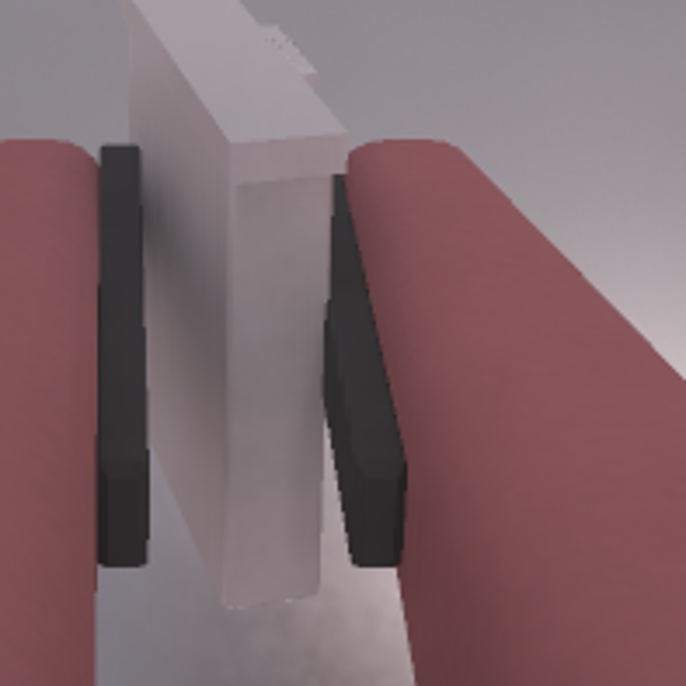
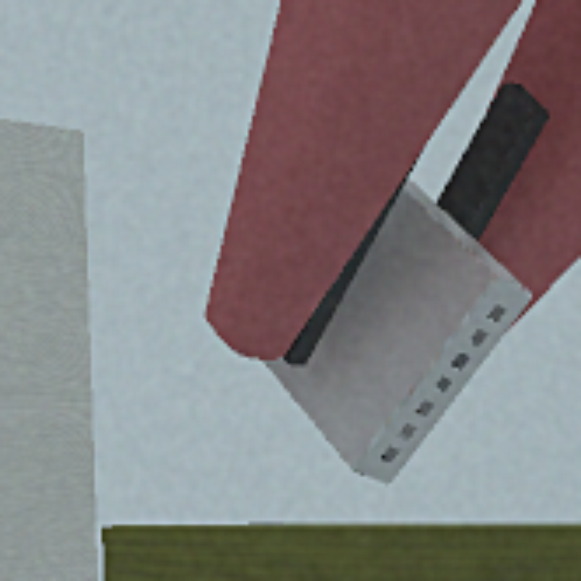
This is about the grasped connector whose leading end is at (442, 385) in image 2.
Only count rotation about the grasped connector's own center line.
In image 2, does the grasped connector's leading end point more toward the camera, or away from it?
toward
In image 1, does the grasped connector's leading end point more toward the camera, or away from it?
away
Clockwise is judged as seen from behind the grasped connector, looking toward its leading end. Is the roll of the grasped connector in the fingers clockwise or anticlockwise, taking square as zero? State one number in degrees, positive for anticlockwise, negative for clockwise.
+13
